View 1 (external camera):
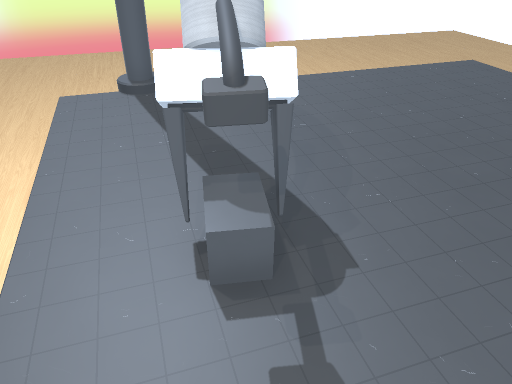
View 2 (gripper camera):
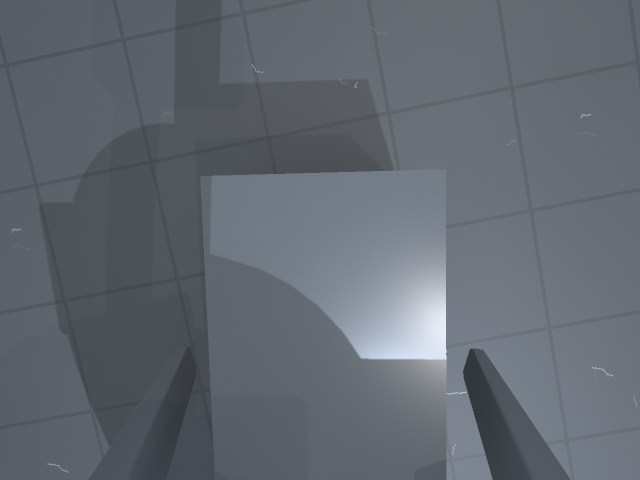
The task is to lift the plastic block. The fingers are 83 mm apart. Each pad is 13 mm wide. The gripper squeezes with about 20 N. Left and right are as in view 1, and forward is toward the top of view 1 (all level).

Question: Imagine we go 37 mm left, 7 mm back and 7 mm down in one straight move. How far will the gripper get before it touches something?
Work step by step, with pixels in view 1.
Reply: Path of the gripper's tip: [234, 218] to [194, 229]
Height above the table: 28 mm to 21 mm
After 15 mm, a finger hits the plastic block at [264, 218].
Answer: About 15 mm
